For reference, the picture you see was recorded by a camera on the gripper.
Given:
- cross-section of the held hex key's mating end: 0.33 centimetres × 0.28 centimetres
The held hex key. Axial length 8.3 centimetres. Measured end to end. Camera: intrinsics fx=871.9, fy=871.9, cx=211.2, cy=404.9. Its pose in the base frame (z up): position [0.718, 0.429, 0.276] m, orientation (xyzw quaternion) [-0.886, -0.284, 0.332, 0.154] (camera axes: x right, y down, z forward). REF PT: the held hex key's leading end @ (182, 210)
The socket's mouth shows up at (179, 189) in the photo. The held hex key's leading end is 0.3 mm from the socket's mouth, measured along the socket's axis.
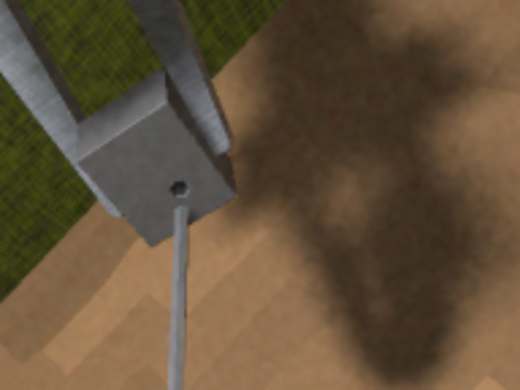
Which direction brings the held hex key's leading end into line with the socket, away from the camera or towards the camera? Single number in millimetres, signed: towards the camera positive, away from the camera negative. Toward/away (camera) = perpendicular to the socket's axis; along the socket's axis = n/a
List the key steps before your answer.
Tip at (182, 210), socket at (179, 189)
Gap along the axis ≈ 0.3 mm
Pushed straight in, it lands at (182, 209)
Its miss has a component of 20.5 px away from the camera
Scale that way ≈ 3.95 px/mm
Offset = 20.5 / 3.95 = 5.2 mm
=> 5.2
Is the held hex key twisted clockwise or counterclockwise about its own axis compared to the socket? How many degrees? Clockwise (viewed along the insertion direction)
Hard to tell from this view: probably between 62 deg clockwise and 14 deg clockwise. A closer look or another angle would help.
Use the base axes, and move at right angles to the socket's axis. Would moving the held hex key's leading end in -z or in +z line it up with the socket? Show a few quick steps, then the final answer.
Move right ≈ -0.1 mm, along [0.57, 0.67, -0.47]
Move away from the camera ≈ -5.2 mm, along [-0.17, -0.46, -0.87]
z: -0.1 × -0.47 + -5.2 × -0.87 = 4.6 mm
=> +z
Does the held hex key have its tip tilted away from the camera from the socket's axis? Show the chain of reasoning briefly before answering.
Tip at (182, 210)
50 mm back along its center line: (176, 381)
If it were straight, that would be at (195, 363)
The difference has a component of 17.6 px away from the camera
At about 3.95 px/mm, that's 17.6 / 3.95 = 4.5 mm
Its tail end leans asin(4.5 / 50) = 5° that way, so its tip points towards the camera
=> no
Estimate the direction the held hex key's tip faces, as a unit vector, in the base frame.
[-0.74, 0.67, -0.11]
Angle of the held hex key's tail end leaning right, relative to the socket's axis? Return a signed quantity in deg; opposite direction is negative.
-4
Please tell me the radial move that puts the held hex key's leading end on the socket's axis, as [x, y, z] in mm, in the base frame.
[0.8, 2.3, 4.6]
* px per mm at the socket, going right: 4.6
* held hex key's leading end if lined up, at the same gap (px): (179, 190)
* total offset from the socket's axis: 5.2 mm
